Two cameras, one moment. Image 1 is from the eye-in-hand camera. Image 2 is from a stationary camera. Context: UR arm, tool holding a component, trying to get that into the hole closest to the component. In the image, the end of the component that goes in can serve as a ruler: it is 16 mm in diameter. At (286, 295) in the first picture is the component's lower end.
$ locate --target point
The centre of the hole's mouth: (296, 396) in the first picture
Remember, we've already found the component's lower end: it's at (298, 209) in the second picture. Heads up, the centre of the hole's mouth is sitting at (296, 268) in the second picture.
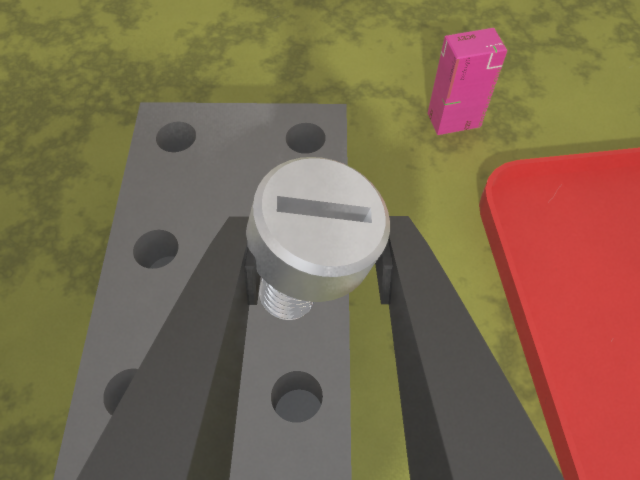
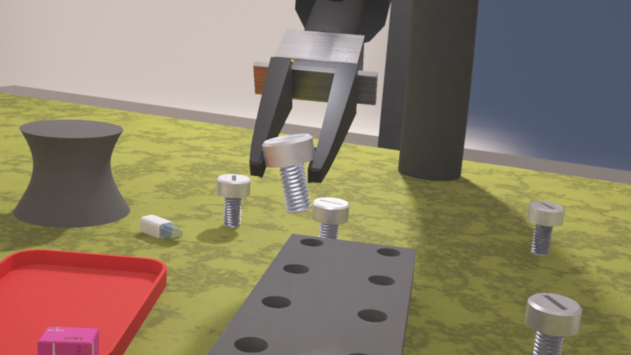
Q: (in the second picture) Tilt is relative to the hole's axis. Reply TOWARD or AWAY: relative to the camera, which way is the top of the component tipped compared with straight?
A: AWAY
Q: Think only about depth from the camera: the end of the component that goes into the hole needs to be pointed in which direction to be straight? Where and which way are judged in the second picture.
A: Away from the camera
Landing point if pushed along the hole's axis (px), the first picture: (292, 351)
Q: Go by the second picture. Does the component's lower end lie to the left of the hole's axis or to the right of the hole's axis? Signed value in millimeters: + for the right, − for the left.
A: -0.9
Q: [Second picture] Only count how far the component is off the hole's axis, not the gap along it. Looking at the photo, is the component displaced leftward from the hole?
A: Yes
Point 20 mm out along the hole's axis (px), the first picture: (294, 376)
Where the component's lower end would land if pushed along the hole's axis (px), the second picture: (294, 277)
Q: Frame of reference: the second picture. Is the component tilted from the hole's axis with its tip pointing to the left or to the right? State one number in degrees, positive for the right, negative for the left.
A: 13
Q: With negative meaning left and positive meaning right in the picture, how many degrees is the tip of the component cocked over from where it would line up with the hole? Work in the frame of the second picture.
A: 13°
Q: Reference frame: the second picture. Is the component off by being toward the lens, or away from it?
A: Toward the lens, 15.5 mm.
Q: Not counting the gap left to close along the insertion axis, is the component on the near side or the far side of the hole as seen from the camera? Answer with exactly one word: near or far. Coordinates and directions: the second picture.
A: near
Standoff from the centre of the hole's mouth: 43.9 mm
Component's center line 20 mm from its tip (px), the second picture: (293, 177)
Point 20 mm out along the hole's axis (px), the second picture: (298, 239)
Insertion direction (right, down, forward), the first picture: [0.01, 0.51, 0.86]
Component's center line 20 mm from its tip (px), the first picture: (301, 261)
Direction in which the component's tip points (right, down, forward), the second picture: [0.16, 0.97, 0.19]
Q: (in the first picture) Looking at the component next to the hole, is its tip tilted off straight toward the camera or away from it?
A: Its tip is tilted off away from the camera.
